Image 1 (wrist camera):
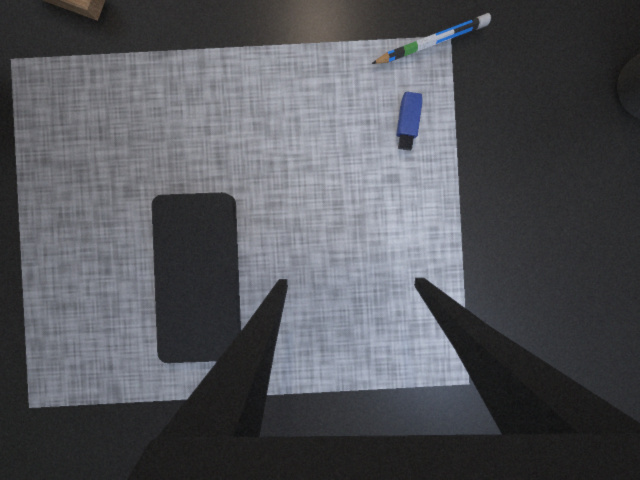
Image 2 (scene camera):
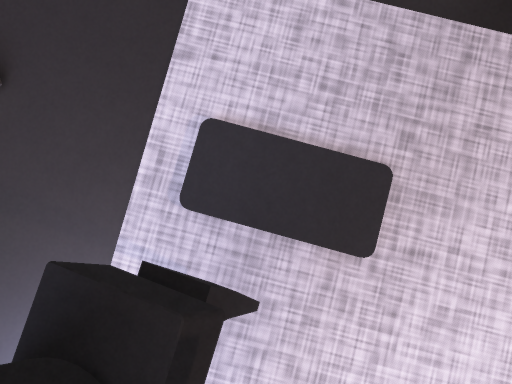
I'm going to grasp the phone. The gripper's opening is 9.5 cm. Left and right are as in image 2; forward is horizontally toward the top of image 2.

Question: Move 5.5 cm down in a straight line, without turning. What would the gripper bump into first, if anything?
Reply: The table
